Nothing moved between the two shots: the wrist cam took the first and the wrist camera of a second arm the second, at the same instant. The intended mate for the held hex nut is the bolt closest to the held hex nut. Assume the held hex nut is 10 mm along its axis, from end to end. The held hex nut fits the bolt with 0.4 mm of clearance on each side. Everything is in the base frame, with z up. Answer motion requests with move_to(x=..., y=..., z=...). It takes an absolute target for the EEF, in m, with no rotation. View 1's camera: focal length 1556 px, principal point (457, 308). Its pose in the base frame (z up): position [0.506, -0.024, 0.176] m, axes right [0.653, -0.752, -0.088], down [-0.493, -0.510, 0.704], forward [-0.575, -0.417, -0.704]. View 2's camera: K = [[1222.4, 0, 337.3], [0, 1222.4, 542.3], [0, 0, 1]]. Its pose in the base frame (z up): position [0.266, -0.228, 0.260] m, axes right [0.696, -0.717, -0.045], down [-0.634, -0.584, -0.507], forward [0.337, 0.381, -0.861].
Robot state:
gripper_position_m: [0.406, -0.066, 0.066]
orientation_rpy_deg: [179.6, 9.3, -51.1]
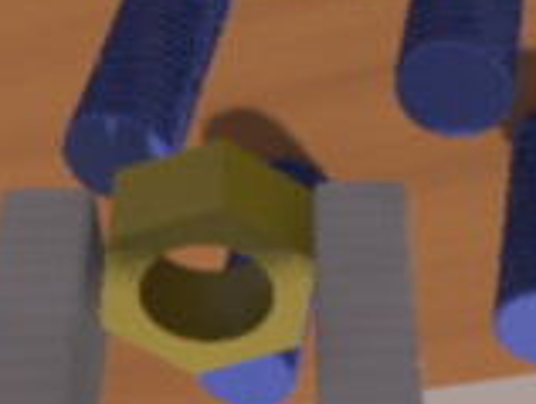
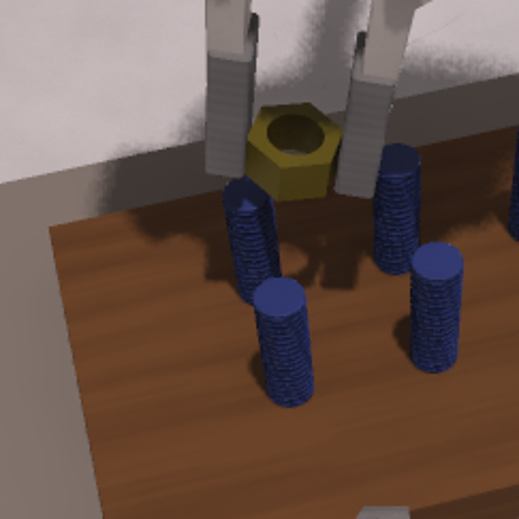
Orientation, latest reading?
[179.6, 9.3, -51.1]
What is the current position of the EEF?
[0.406, -0.066, 0.066]
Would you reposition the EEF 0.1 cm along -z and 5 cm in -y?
move_to(x=0.406, y=-0.116, z=0.065)
